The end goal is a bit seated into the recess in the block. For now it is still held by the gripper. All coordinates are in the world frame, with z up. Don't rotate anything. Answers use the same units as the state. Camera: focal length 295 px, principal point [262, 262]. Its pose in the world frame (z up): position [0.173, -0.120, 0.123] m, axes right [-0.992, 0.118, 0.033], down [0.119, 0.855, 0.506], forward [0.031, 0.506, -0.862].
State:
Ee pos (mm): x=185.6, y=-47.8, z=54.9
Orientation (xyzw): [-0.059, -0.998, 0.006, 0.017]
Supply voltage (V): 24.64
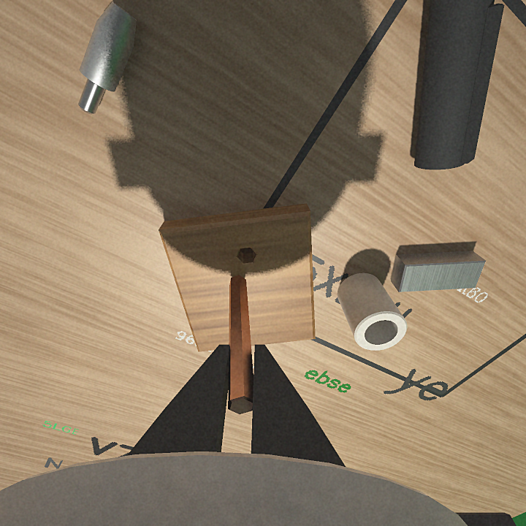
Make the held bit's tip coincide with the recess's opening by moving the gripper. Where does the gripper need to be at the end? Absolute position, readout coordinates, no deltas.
x=180.2, y=-58.0, z=51.2
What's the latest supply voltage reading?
24.64 V
